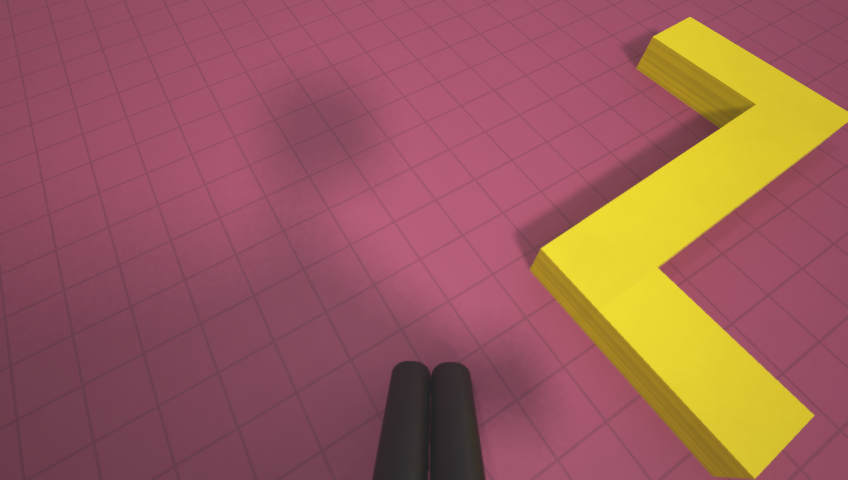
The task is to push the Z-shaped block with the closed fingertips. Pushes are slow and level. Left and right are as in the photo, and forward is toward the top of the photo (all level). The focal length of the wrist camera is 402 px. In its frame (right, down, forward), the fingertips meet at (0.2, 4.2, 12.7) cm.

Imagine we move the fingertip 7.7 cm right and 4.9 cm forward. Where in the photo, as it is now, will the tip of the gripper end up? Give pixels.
(636, 235)

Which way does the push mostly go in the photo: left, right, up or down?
right

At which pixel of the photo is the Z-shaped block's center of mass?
(698, 190)

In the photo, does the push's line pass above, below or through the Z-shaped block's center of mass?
Through it

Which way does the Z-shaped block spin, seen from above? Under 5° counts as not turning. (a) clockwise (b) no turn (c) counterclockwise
b
